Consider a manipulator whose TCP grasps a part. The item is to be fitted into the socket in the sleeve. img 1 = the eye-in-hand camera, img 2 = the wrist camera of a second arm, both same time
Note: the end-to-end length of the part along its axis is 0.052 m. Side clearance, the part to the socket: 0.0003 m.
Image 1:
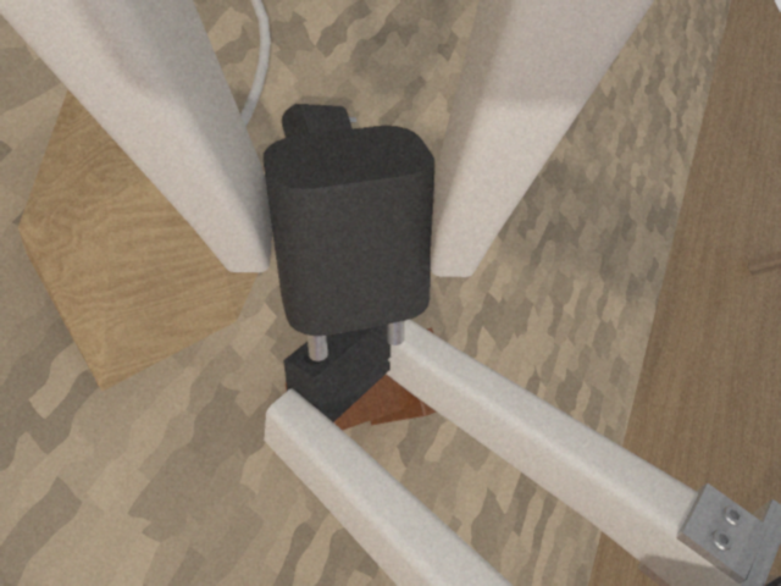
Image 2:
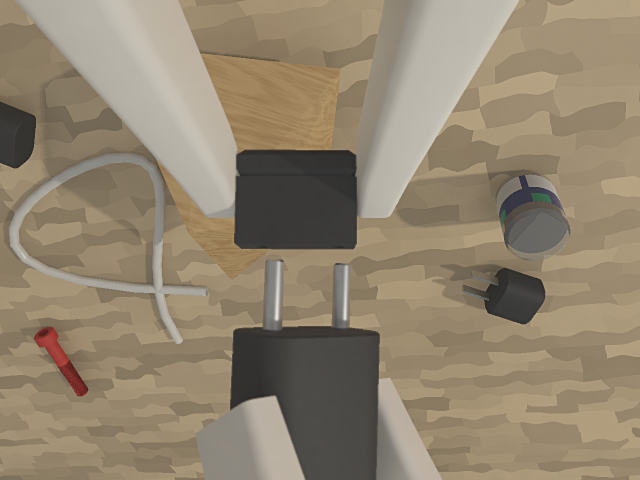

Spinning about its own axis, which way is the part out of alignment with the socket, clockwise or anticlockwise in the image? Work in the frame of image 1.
It's out clockwise.

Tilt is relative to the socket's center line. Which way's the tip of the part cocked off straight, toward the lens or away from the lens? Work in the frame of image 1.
Toward

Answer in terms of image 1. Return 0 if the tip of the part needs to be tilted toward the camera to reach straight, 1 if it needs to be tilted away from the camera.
1

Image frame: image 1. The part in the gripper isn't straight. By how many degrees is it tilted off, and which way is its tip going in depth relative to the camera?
3°, tip toward the camera

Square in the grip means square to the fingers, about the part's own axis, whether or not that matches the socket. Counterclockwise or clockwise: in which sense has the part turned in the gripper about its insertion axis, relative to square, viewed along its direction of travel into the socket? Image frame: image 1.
Counterclockwise

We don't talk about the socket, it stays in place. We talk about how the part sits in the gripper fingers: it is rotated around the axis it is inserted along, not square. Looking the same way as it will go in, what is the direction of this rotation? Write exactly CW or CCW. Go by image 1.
CCW

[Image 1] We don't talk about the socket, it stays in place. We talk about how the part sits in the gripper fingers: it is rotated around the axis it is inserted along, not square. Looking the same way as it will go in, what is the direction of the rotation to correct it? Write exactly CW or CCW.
CW

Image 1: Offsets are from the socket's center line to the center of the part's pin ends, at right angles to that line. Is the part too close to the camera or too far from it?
Too close

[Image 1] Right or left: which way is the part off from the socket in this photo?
It's off to the right.

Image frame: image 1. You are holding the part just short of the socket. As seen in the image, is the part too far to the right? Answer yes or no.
Yes
